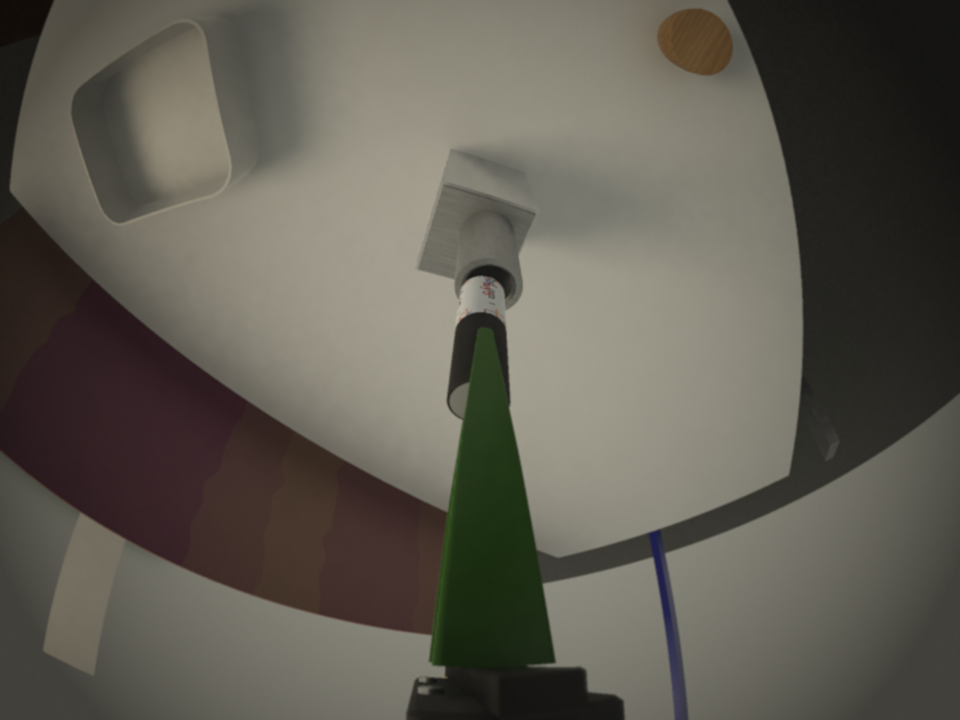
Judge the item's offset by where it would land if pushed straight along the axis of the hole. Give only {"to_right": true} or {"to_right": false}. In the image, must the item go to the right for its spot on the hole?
{"to_right": true}
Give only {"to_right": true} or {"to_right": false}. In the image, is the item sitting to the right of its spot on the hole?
{"to_right": false}
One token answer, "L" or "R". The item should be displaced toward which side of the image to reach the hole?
R
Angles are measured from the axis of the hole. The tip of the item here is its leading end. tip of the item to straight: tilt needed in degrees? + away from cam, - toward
-6.0°
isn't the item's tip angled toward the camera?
no
